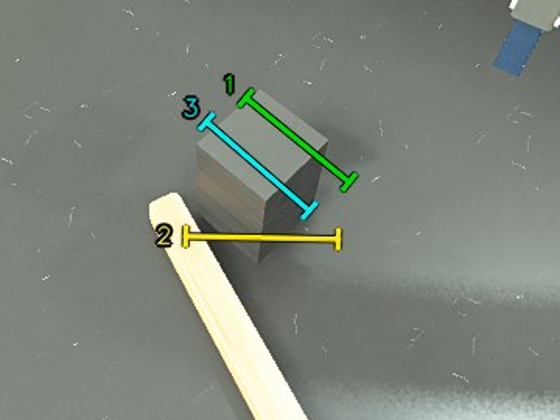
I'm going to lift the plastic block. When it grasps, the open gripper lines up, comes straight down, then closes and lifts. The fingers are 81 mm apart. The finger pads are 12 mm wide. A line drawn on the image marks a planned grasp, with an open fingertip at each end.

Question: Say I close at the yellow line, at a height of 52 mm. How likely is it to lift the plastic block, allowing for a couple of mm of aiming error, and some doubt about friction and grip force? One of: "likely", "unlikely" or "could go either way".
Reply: unlikely
